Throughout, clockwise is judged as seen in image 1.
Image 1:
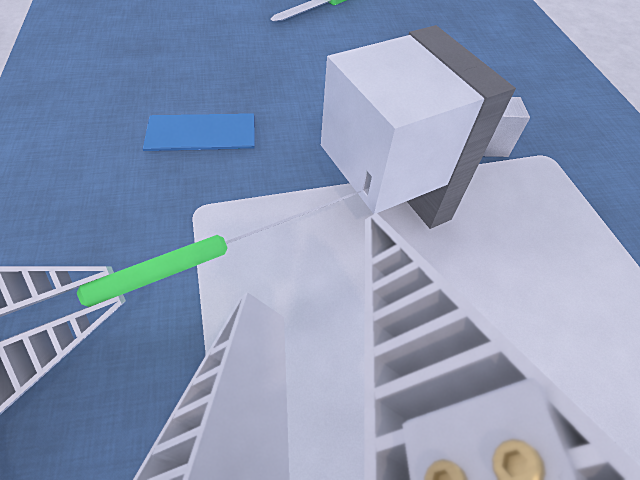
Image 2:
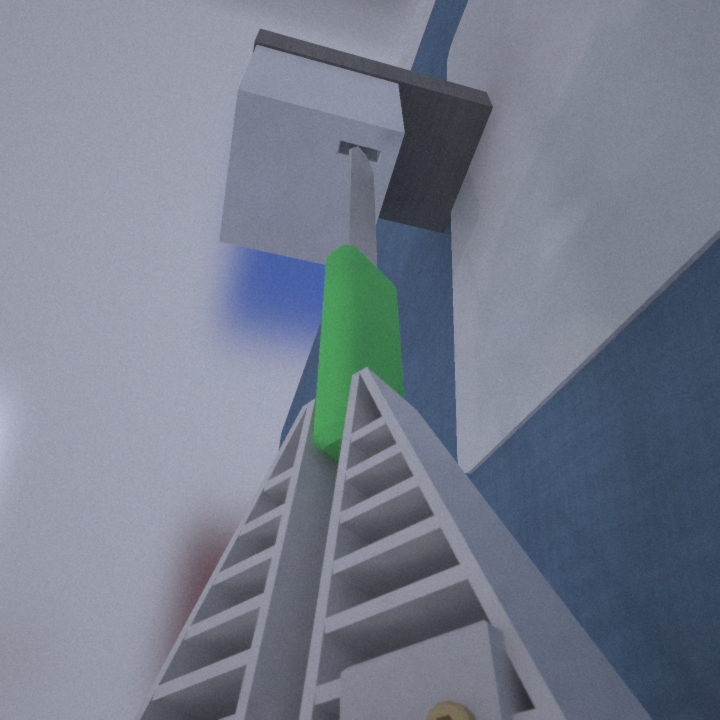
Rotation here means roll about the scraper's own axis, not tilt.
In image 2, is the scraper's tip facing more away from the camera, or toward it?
Away

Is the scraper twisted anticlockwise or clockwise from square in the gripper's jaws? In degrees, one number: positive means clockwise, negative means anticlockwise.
0
